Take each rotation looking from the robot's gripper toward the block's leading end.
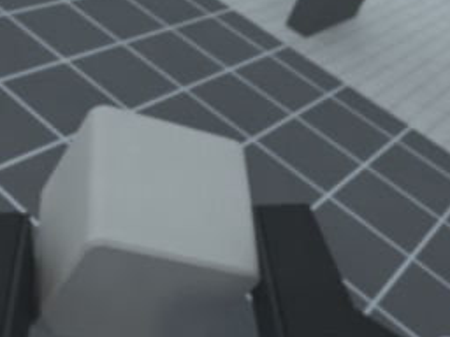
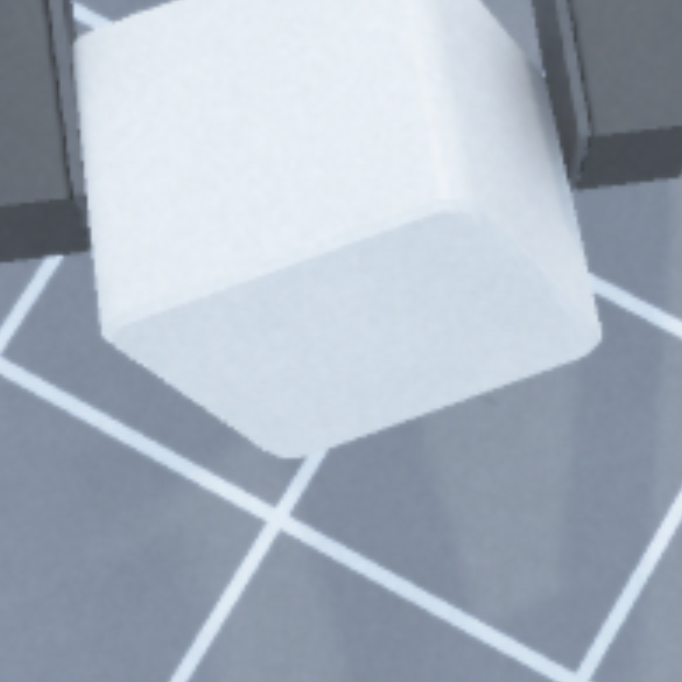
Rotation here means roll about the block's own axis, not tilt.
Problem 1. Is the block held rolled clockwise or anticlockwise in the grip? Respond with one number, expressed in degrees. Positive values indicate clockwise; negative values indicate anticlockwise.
24.5
